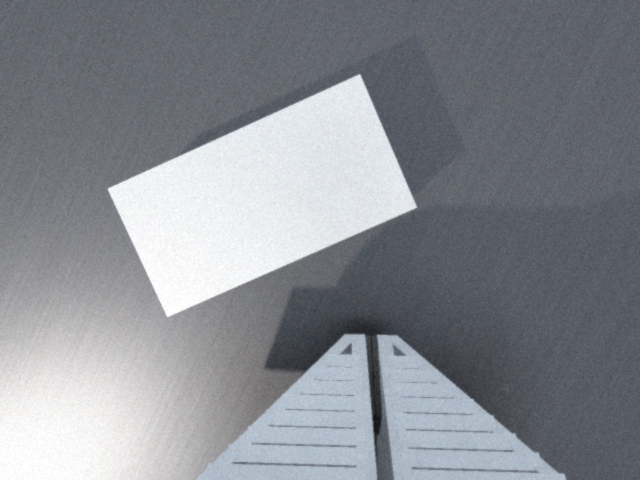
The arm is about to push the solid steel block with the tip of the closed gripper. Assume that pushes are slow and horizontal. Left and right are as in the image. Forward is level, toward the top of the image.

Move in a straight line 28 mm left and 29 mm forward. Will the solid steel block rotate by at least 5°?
Yes
